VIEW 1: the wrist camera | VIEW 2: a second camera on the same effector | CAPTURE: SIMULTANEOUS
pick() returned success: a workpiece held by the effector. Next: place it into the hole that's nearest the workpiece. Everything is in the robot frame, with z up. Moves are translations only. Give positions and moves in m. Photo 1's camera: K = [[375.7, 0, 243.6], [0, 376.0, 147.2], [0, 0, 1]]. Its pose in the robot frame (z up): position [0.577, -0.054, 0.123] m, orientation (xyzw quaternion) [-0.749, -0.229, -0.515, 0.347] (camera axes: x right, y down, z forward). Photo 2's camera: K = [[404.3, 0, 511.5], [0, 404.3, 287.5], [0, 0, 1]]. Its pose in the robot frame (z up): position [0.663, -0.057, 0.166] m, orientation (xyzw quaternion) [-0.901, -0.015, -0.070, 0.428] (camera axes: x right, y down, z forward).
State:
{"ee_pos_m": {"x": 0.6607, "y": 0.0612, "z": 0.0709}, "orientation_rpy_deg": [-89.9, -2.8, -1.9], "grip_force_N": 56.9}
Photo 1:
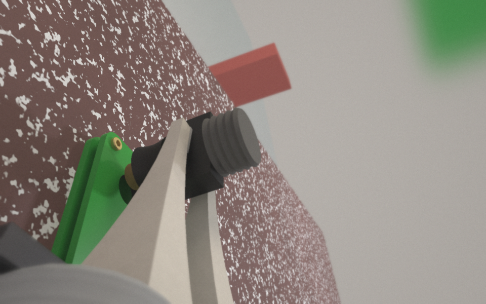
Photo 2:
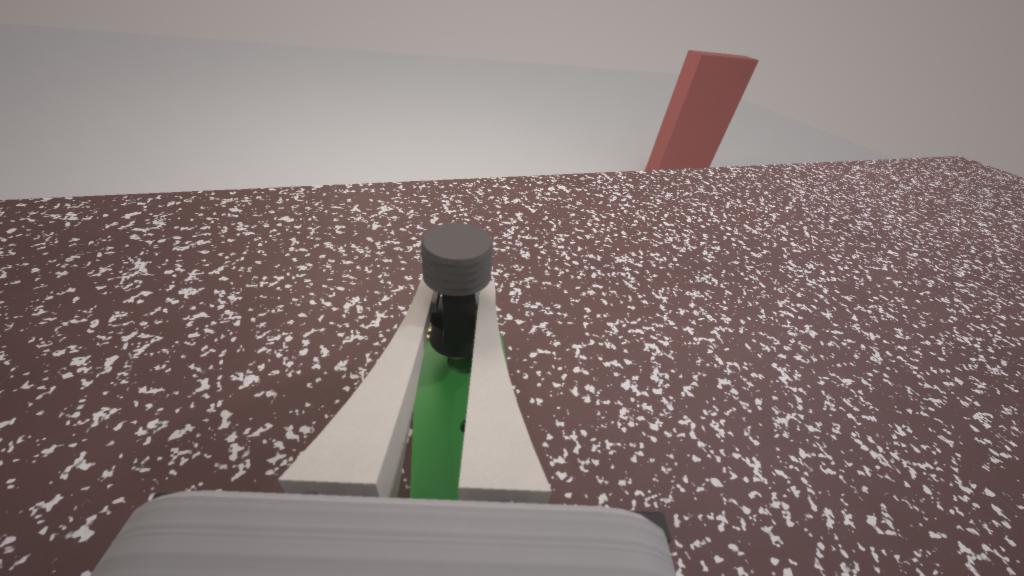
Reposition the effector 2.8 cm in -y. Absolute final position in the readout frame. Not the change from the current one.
{"x": 0.6607, "y": 0.0332, "z": 0.0709}
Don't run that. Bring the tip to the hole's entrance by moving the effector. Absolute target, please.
{"x": 0.6641, "y": 0.0582, "z": 0.0676}
